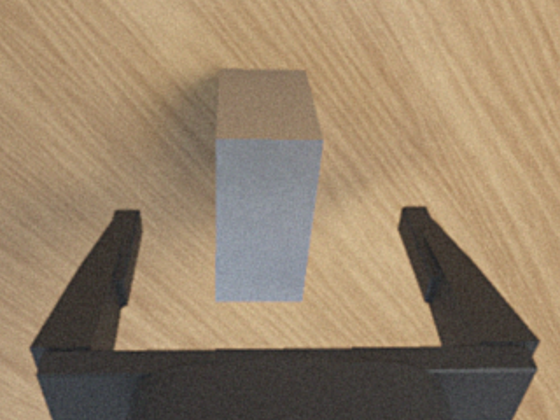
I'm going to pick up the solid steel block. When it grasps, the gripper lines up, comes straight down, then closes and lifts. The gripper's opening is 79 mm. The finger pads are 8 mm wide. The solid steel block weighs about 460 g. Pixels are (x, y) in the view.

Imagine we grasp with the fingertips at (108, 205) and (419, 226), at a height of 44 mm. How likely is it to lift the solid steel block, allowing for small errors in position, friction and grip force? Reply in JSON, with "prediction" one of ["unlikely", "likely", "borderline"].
{"prediction": "unlikely"}
